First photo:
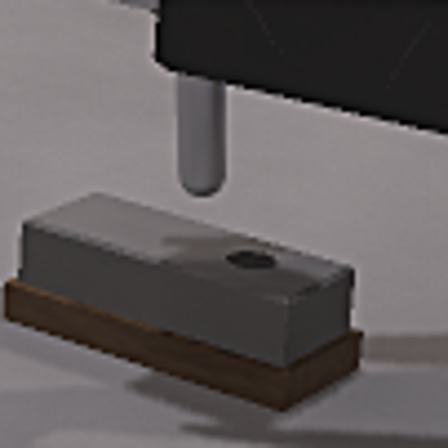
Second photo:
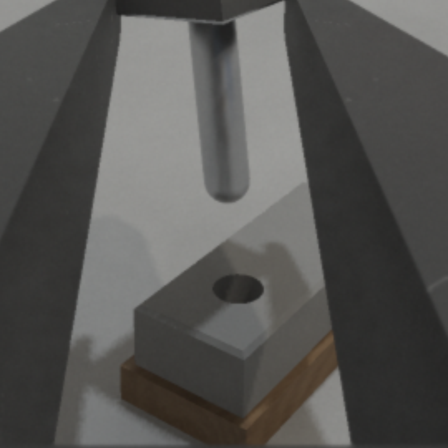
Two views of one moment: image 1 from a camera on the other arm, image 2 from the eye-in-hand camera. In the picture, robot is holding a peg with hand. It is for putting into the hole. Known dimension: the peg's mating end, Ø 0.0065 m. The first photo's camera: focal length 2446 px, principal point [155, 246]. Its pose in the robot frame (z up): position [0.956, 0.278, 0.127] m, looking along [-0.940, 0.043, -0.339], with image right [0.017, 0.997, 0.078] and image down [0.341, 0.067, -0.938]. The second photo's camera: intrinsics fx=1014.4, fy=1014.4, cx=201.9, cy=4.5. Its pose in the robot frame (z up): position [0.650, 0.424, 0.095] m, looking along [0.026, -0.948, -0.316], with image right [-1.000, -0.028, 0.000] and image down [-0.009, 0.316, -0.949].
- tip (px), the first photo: [203, 195]
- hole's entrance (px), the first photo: [252, 260]
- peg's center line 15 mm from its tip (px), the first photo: [200, 88]
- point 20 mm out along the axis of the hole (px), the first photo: [266, 116]
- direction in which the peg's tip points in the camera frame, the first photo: [0.03, 0.90, 0.43]
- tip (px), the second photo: [229, 201]
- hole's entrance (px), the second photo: [238, 288]
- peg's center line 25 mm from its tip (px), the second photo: [212, 27]
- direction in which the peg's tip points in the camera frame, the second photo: [0.09, 0.97, 0.21]
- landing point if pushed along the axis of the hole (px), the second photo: [228, 258]
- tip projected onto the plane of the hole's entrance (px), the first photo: [197, 260]
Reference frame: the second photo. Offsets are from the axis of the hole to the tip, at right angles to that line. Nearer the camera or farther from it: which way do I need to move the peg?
Nearer the camera.
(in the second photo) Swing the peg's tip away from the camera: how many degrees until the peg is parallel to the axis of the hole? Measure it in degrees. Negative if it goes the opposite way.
+6
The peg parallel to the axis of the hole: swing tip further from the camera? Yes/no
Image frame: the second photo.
yes
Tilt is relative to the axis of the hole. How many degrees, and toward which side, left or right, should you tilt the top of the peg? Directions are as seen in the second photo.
6 degrees, right
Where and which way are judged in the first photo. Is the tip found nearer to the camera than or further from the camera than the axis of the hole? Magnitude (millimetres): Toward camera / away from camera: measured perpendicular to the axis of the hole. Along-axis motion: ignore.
nearer, 1.9 mm
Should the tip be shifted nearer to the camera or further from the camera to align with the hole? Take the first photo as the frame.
further
